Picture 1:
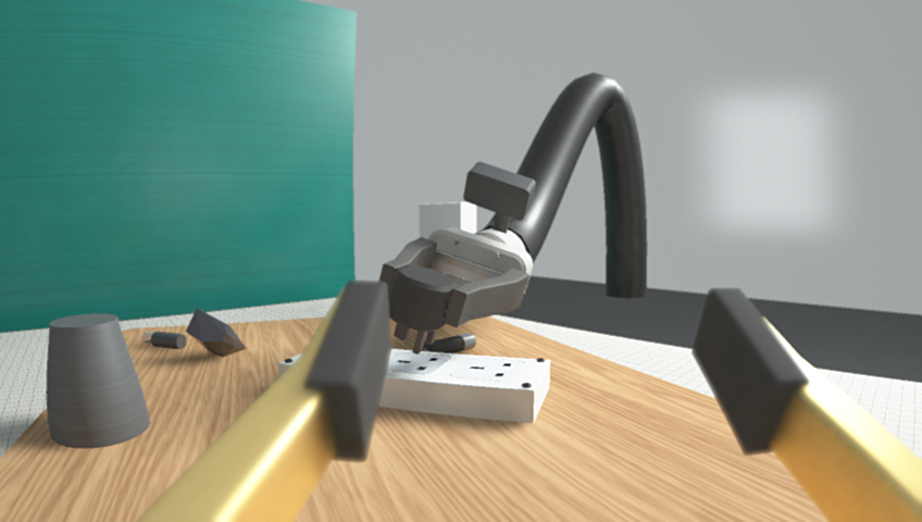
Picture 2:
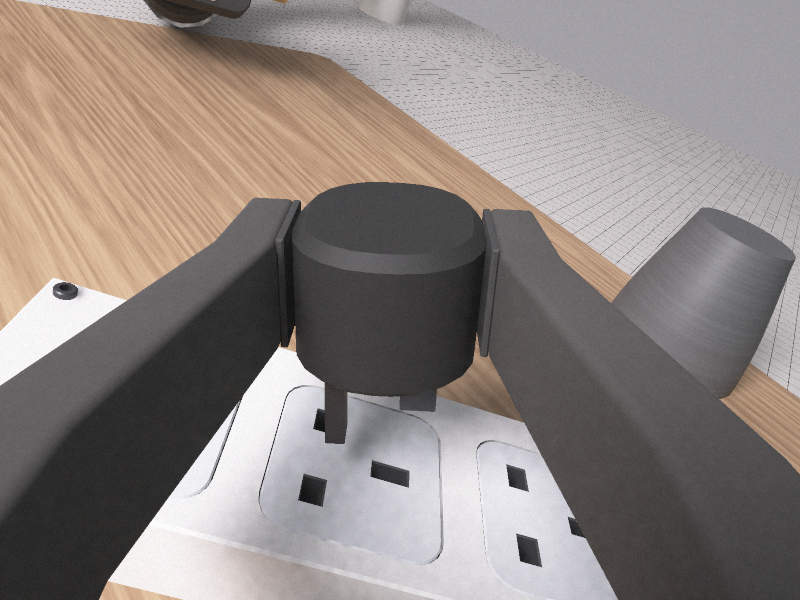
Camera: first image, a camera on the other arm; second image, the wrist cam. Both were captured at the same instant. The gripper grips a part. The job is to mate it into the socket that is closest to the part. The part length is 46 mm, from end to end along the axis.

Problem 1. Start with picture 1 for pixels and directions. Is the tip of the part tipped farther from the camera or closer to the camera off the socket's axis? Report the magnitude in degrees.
9° farther

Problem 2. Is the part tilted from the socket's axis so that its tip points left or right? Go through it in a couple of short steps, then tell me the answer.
Tip at (410, 342)
30 mm back along its center line: (421, 299)
If it were straight, that would be at (408, 296)
The difference has a component of 12.6 px right
At about 1.58 px/mm, that's 12.6 / 1.58 = 8.0 mm
Its tail end leans asin(8.0 / 30) = 15° that way, so its tip points left
Answer: Left

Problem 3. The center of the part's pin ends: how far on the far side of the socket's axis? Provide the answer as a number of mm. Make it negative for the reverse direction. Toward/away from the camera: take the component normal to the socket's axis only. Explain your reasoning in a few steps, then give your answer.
Picture 1: tip at (410, 342), socket at (414, 362)
Picture 2: tip at (383, 405), socket at (359, 464)
Let g be the gap along the axis, d the offset away from picture 1's camera, and s the offset to the right in picture 1
s ≈ -2.3 mm
In picture 1 it looks 13.1 mm out along the axis: 0.96 g + 0.28 d = 13.1
In picture 2 it looks 14.0 mm out along the axis: 0.73 g - 0.55 d - 0.4 s = 14.0
Solving: g = 14.8 mm, d = -4.1 mm
Answer: -4.1
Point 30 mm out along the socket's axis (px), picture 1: (412, 318)
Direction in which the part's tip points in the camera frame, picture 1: [-0.27, 0.94, 0.20]
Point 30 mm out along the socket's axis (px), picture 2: (404, 365)
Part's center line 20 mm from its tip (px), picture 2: (386, 329)
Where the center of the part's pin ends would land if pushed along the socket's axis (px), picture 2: (363, 451)
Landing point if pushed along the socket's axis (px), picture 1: (410, 364)
